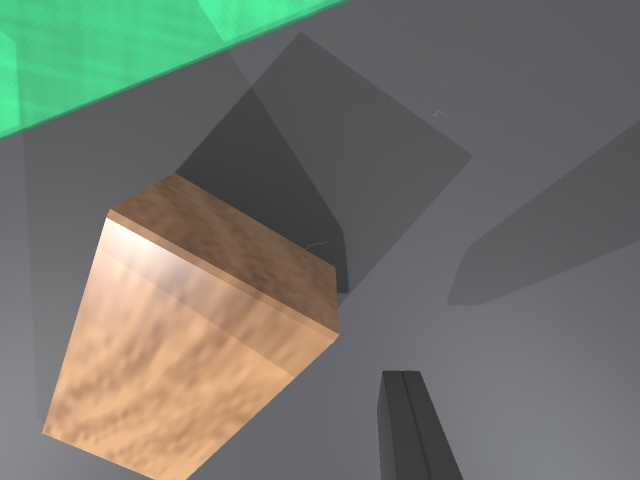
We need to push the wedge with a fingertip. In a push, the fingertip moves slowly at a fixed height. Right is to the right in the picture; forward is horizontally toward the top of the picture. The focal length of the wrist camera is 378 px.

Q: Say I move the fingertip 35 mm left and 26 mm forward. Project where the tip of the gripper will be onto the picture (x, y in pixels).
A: (257, 299)

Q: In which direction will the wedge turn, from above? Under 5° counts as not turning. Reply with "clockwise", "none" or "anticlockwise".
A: anticlockwise
